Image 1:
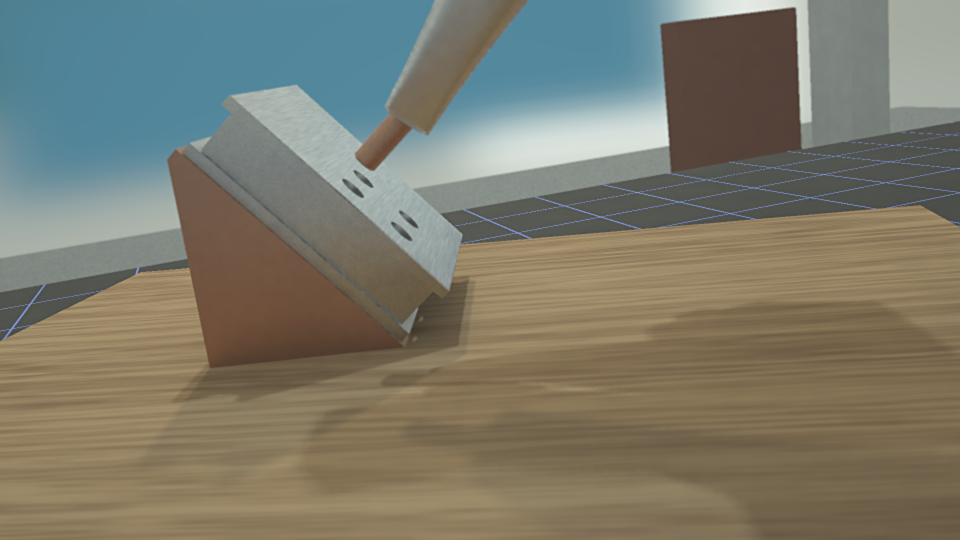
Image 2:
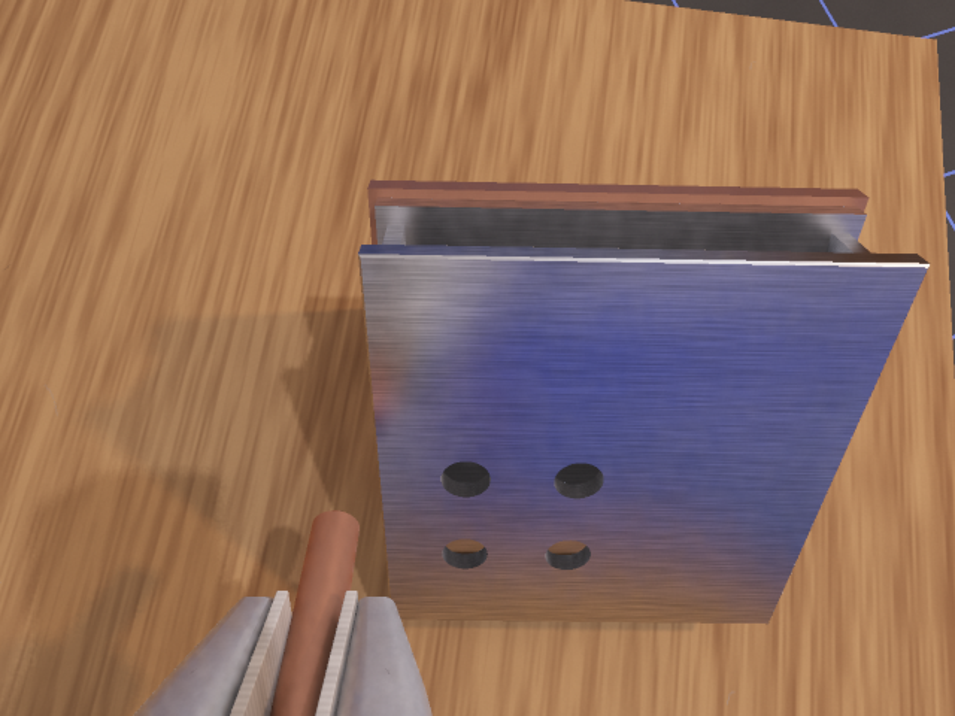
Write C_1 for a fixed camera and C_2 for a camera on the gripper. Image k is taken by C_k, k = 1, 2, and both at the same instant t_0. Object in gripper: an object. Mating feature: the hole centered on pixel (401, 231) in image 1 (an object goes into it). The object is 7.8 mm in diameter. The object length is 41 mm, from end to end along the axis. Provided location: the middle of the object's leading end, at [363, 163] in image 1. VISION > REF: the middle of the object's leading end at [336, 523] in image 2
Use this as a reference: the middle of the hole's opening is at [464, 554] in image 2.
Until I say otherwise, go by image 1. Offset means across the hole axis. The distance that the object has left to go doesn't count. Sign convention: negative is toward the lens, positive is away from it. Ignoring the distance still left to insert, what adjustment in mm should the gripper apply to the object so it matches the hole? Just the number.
21.8

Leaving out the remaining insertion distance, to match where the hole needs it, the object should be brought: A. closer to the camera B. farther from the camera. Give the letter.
B
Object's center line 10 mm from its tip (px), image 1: [385, 138]
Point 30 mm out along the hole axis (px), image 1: [462, 164]
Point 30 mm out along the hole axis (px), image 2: [462, 699]
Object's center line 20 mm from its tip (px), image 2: [316, 631]
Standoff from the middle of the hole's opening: 0.0129 m
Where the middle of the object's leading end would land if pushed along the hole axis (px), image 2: [348, 469]
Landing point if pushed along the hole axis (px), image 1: [335, 194]
